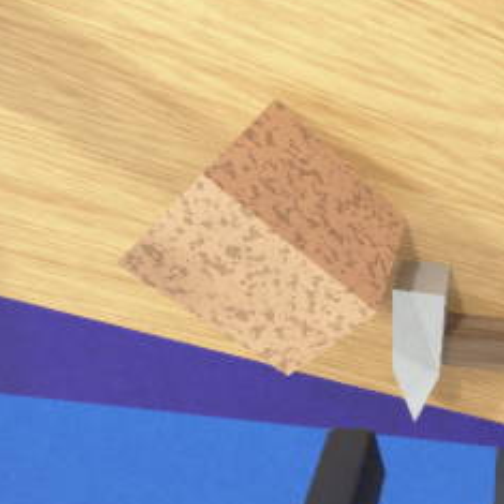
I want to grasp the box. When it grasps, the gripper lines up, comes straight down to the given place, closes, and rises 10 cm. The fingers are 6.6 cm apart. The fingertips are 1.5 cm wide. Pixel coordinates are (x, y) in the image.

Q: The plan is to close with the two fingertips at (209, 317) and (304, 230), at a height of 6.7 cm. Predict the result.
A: It's held firmly, and lifts cleanly.
